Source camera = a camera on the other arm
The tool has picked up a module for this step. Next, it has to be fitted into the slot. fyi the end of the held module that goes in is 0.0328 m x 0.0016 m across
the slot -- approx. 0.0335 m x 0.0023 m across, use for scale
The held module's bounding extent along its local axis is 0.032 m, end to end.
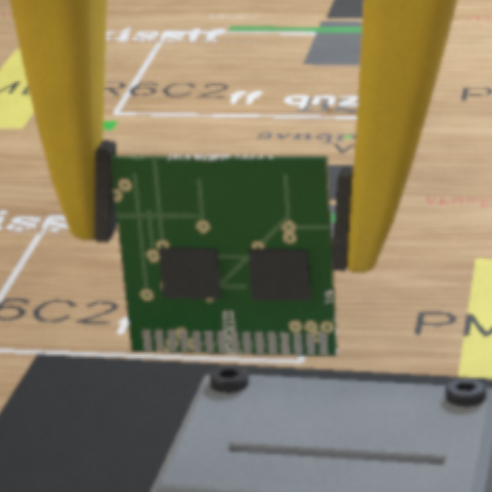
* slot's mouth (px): (335, 453)
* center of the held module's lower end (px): (233, 352)
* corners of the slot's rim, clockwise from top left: (230, 443), (444, 456), (443, 463), (227, 450)
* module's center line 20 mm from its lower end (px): (224, 234)
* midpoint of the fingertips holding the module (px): (221, 251)
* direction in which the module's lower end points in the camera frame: [0.07, 0.88, 0.47]
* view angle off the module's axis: 64 degrees
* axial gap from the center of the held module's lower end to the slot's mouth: 13 mm
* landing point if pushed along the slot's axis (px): (237, 424)
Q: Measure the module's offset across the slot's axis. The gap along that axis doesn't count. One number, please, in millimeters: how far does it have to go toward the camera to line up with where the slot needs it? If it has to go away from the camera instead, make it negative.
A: +10 mm
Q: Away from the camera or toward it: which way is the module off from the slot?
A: away
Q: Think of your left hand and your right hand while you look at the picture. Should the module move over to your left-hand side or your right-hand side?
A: It should move over to the right-hand side.
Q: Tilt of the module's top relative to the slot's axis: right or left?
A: left
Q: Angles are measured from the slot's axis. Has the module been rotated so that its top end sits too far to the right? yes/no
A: no
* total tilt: 2 degrees
